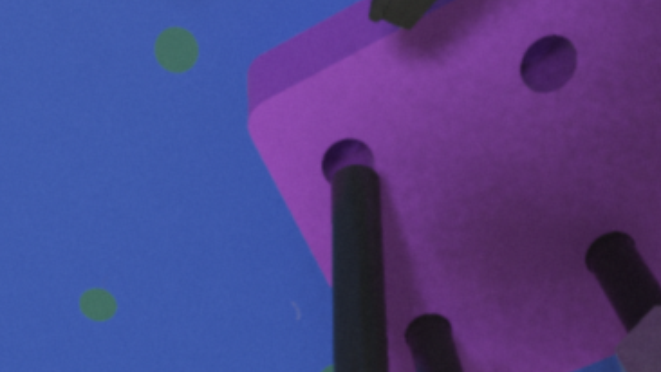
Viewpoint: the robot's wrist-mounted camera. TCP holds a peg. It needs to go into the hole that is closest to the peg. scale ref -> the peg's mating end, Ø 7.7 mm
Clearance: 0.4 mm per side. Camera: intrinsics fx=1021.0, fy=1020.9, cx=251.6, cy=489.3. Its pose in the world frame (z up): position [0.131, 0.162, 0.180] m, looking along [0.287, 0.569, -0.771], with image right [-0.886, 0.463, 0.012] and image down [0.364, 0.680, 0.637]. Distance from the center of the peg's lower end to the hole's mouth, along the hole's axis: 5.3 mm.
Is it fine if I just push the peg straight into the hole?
No. Swing the peg's tail end 8° to the right and 19° nearer to the camera, pivoting on its tip. Shift the peg 0.5 mm to the left and 1.0 mm nearer to the camera. Then push it straight in.
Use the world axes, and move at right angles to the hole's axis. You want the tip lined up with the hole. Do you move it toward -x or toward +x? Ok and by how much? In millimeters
+x, 0.3 mm
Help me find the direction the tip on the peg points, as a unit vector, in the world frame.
[-0.20, -0.29, -0.94]
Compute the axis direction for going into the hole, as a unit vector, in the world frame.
[0.00, 0.00, -1.00]
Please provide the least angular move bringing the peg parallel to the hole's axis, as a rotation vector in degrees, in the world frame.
[17, -12, 0]
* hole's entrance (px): (347,164)
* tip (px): (355,183)
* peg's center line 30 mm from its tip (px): (360,337)
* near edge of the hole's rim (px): (342,139)
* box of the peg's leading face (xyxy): [330, 164, 380, 201]
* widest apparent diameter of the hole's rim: 54 px
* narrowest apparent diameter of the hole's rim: 50 px
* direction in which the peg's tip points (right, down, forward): [0.03, -0.87, 0.50]
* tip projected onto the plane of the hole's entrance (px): (352,169)
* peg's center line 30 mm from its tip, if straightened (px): (375,275)
